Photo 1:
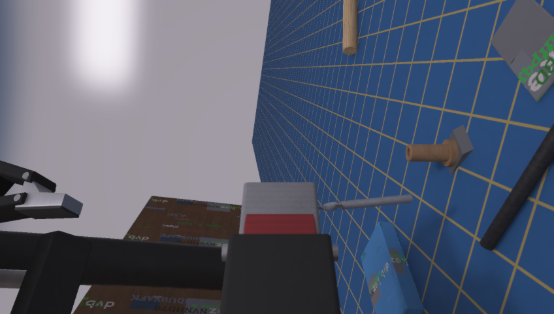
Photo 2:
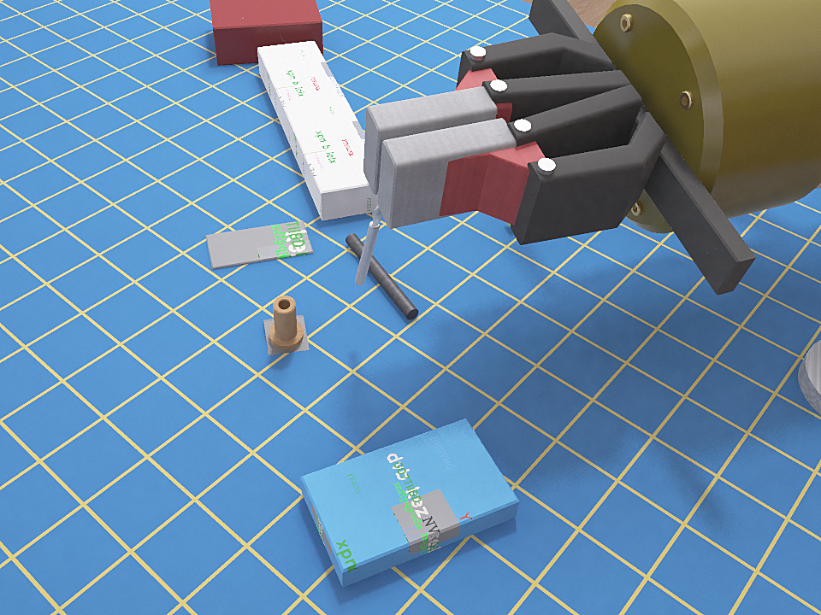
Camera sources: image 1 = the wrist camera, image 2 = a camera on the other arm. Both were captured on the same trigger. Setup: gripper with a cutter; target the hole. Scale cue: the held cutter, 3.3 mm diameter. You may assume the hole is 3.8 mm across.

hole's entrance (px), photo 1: (408, 152)
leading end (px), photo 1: (411, 198)
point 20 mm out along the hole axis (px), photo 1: (360, 152)
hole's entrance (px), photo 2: (284, 304)
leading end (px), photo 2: (359, 282)
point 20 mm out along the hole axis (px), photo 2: (281, 265)
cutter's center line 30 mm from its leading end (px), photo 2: (376, 217)
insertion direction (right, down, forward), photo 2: [-0.08, 0.57, 0.82]
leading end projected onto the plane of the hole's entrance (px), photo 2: (359, 290)
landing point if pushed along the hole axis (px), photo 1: (423, 198)

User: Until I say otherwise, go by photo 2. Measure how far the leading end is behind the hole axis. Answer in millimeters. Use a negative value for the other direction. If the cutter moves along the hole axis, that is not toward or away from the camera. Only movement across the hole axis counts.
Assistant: +5.4

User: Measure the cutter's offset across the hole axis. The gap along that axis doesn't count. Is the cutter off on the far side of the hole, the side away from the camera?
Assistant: Yes

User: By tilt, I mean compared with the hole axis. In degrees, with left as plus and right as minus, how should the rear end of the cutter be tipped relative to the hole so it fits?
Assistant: +8°

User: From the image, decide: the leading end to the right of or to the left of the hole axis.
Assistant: right

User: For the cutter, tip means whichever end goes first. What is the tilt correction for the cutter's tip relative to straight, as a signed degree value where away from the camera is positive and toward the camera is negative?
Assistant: +3°

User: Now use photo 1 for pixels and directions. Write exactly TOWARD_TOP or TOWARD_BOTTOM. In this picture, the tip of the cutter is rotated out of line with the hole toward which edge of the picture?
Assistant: TOWARD_TOP

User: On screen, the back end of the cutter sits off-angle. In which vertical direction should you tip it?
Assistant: Up
